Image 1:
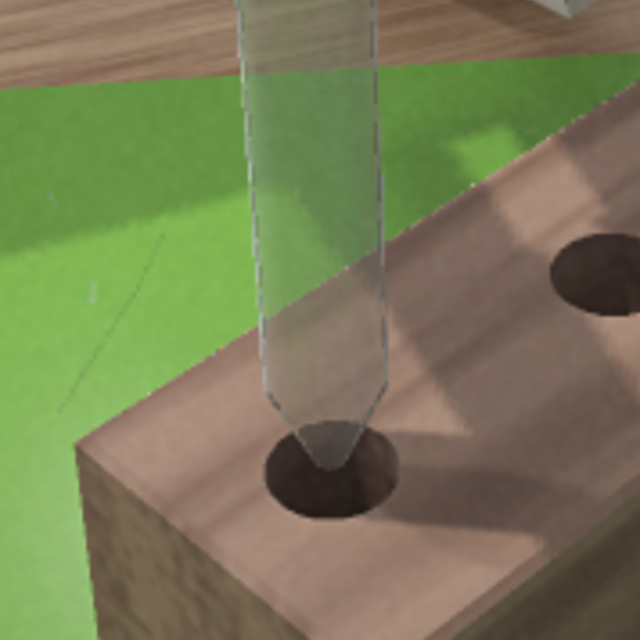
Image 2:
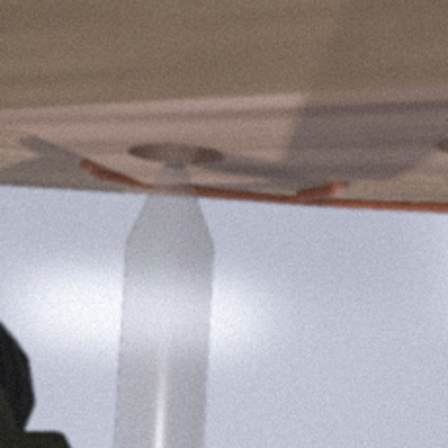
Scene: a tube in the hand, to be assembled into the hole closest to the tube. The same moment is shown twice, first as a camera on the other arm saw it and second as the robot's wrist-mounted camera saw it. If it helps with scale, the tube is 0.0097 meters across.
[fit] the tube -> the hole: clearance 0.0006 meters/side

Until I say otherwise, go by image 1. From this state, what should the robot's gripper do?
It's lined up and straight, so guide it straight in.
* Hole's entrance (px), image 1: [332, 469]
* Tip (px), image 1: [330, 459]
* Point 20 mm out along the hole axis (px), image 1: [322, 280]
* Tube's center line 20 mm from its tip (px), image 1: [320, 268]
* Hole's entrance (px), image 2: [176, 154]
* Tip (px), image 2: [174, 166]
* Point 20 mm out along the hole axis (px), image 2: [166, 336]
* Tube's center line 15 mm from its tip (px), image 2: [166, 302]
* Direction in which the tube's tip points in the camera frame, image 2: [0.06, -1.00, 0.04]
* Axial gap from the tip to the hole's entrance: 1.3 mm
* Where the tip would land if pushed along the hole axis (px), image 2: [175, 154]
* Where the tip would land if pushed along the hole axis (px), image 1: [331, 470]
